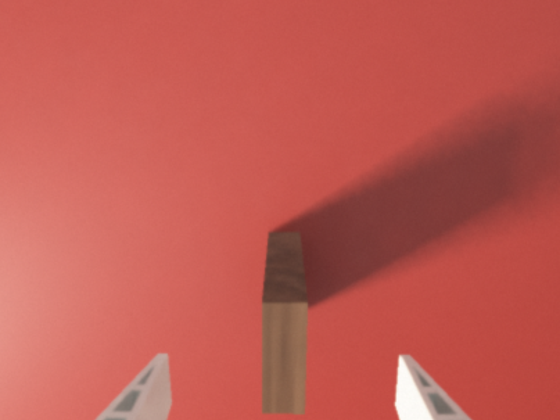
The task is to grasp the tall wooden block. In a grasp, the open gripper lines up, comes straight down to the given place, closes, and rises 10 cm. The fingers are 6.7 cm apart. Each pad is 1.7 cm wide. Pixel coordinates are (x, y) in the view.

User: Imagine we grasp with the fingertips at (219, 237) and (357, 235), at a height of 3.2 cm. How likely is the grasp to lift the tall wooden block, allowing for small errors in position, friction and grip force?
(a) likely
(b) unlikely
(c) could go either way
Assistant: c
